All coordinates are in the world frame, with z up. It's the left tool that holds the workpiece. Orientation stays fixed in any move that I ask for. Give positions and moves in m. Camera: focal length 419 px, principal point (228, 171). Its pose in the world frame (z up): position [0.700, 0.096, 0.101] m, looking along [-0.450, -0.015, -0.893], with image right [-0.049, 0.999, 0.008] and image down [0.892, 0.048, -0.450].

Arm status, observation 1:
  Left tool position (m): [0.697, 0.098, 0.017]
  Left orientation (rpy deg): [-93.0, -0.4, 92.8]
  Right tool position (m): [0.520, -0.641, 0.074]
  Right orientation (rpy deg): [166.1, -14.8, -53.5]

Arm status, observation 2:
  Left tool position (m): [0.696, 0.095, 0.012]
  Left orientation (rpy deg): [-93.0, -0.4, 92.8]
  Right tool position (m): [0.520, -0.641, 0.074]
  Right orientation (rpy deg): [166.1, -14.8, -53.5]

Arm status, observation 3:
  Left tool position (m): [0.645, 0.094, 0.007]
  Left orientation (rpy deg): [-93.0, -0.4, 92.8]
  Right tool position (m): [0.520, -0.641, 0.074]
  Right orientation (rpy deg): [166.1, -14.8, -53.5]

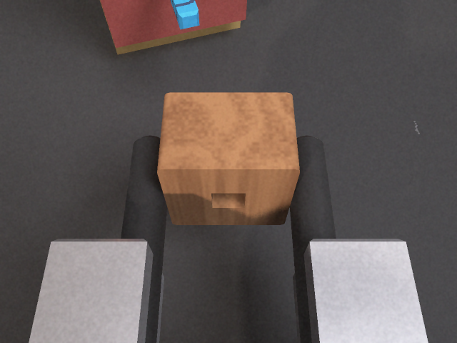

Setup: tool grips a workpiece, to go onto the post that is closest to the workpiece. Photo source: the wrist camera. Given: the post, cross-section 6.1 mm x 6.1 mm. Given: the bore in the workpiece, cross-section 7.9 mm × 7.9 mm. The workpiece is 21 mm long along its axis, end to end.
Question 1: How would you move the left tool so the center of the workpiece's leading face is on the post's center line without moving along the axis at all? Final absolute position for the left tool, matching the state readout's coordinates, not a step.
[0.645, 0.094, 0.007]
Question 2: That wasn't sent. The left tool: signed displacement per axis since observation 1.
[-0.052, -0.004, -0.010]
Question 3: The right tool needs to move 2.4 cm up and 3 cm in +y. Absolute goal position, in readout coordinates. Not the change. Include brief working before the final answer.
Now at [0.520, -0.641, 0.074]
Move by [0.000, 0.030, 0.024]
x: 0.520 + 0.000 = 0.520
y: -0.641 + 0.030 = -0.611
z: 0.074 + 0.024 = 0.098
Answer: [0.520, -0.611, 0.098]
